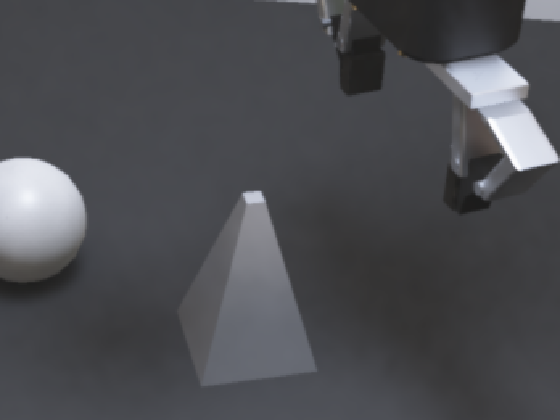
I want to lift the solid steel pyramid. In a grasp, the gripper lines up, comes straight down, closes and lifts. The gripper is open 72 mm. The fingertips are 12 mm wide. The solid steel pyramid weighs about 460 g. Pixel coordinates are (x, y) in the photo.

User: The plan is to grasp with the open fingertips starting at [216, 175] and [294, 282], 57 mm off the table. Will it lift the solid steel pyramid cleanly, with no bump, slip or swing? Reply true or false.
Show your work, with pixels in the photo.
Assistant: Way in: clear.
The fingers overlap it by 13 mm from their tips.
Width at the pads: 15 mm
Once gripped, the pads press on it about 20° from head-on.
Weight: about 460 g
Center of mass: [248, 301], 0 mm horizontally from the middle of where it's gripped
The pads can hold that.
Answer: true
